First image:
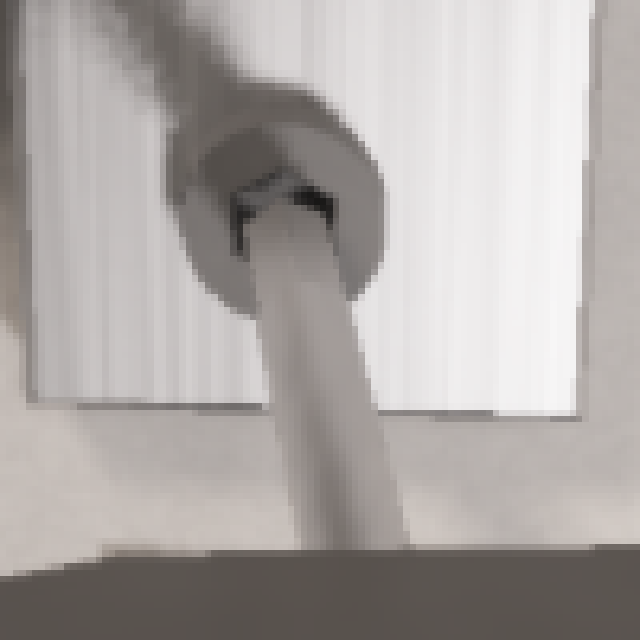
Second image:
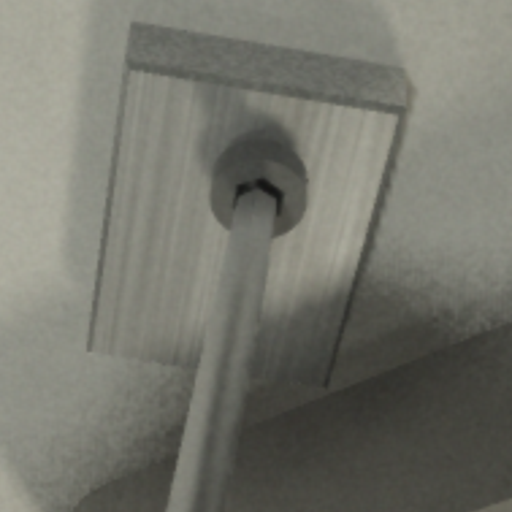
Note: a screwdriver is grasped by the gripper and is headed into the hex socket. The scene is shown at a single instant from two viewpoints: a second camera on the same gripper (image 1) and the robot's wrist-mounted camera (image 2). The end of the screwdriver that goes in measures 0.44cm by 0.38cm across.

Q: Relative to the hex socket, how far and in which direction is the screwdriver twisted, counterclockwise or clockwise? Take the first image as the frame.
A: It's twisted 9° counterclockwise.
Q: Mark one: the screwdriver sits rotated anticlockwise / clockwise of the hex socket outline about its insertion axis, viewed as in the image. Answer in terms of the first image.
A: anticlockwise
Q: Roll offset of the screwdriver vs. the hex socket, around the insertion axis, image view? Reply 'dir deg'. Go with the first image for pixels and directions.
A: ccw 9
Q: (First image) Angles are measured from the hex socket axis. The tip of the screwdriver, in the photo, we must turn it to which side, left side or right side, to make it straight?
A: right
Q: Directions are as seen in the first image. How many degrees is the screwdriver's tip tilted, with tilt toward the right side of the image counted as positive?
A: -5°
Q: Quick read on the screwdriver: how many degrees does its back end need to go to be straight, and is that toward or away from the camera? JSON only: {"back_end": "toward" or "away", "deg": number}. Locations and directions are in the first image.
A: {"back_end": "toward", "deg": 5}
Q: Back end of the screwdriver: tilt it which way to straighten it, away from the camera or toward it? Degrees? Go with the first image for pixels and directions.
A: Toward the camera, 5°
